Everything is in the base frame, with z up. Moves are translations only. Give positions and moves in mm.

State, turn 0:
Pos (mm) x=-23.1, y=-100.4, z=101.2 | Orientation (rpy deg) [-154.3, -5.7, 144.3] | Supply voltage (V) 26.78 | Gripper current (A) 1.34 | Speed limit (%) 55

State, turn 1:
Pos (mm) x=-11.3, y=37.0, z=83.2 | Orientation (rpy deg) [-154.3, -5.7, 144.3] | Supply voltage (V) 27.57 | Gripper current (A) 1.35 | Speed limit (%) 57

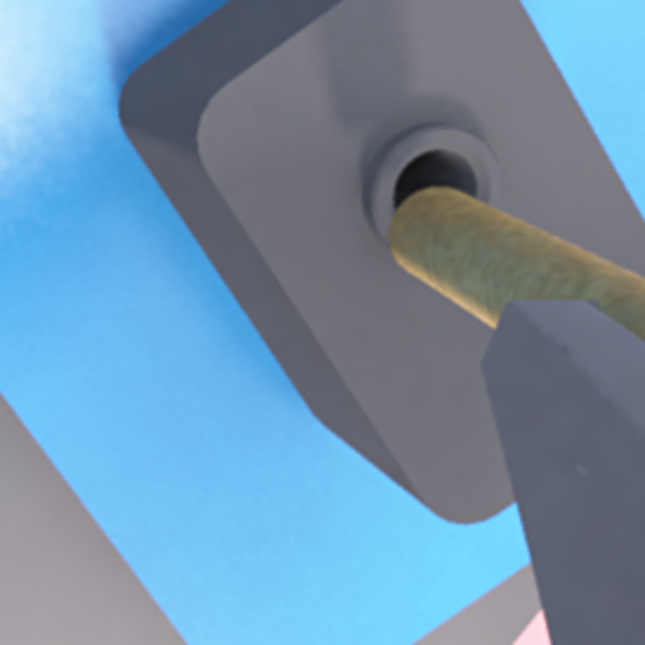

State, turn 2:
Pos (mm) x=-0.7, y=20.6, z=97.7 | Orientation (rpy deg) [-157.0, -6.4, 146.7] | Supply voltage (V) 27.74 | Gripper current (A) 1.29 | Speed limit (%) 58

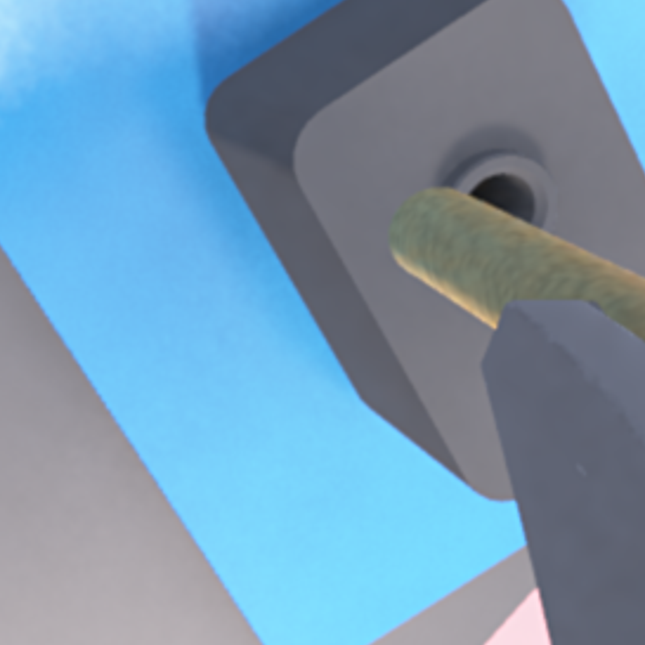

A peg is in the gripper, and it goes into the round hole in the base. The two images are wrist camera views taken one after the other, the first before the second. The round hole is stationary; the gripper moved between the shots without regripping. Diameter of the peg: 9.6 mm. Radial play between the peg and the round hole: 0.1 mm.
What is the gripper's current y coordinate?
20.6
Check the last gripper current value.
1.29 A
